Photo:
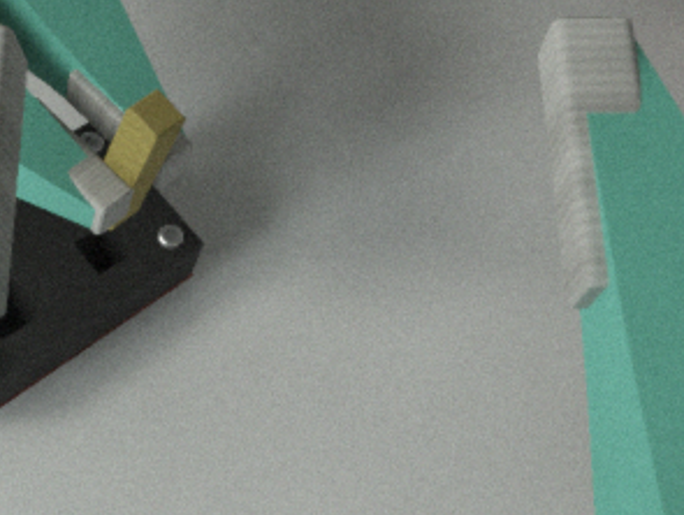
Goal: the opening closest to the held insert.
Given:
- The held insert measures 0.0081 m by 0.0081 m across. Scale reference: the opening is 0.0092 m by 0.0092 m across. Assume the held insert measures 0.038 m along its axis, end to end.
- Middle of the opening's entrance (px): (103, 248)
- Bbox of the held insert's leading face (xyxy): [87, 187, 134, 229]
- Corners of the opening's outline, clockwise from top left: (73, 243), (107, 222), (132, 253), (99, 274)
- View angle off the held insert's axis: 30°
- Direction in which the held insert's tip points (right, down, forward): [-0.34, 0.55, 0.76]
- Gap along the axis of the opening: 0.014 m
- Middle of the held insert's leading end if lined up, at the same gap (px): (112, 216)
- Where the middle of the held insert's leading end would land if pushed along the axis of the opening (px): (101, 240)
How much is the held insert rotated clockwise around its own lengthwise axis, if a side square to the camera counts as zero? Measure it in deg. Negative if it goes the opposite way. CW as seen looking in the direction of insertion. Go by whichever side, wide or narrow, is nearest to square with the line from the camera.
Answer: 25
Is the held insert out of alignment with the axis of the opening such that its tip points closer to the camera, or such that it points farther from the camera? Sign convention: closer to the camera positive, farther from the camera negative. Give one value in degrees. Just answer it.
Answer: -1
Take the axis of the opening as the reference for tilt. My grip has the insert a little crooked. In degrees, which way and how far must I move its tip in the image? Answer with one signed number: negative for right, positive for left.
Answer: -5°
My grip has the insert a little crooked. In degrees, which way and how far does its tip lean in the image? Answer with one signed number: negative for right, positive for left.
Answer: 5°
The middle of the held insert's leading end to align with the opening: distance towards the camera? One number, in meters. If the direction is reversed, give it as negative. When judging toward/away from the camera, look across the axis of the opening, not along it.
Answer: 0.002
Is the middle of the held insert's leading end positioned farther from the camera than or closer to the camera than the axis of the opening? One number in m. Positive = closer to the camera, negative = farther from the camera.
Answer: -0.002
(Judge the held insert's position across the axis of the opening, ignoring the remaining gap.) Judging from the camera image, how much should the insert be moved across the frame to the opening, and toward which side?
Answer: 1 mm toward the right
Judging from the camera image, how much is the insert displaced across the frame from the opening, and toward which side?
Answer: 1 mm toward the left
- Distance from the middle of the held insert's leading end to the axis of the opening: 0.002 m
